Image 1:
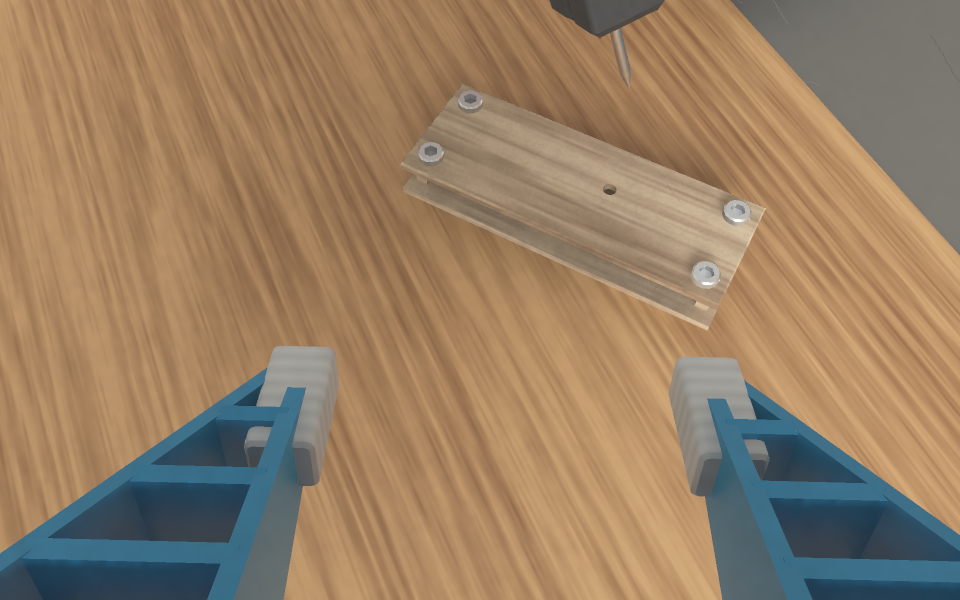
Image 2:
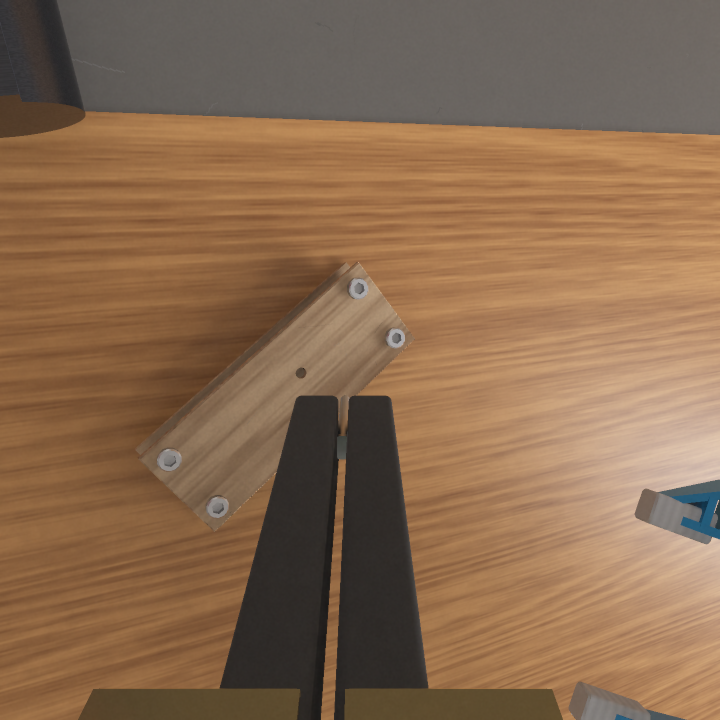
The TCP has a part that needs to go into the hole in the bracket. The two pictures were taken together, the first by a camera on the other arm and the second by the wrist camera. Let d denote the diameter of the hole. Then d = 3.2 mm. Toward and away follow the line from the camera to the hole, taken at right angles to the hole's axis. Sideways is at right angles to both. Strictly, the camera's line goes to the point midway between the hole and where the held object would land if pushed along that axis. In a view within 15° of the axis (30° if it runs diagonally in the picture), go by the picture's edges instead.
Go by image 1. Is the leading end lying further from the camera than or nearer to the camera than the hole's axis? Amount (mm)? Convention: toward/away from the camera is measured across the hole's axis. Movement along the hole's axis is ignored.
0.3 mm nearer

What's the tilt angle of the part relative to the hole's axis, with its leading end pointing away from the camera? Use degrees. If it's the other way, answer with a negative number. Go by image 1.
-14

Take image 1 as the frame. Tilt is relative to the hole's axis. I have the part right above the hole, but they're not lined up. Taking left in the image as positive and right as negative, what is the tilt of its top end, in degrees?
22°

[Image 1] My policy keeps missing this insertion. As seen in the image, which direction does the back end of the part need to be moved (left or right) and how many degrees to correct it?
Right, 22 degrees
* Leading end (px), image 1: (629, 88)
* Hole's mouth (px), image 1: (609, 189)
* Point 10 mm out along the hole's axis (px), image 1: (615, 162)
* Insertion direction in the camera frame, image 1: [0.00, 0.51, 0.86]
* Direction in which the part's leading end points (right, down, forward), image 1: [0.32, 0.72, 0.62]
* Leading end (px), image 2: (345, 394)
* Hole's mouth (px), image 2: (301, 373)
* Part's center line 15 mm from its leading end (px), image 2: (344, 420)
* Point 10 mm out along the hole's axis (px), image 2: (312, 378)
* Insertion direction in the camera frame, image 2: [-0.40, -0.12, 0.91]
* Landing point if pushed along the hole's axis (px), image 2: (301, 374)
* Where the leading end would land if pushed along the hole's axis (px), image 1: (608, 190)

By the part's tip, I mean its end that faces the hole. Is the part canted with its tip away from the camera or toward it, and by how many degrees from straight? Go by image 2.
Tip away from the camera, 17°

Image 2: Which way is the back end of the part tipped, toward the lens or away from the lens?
Toward the lens
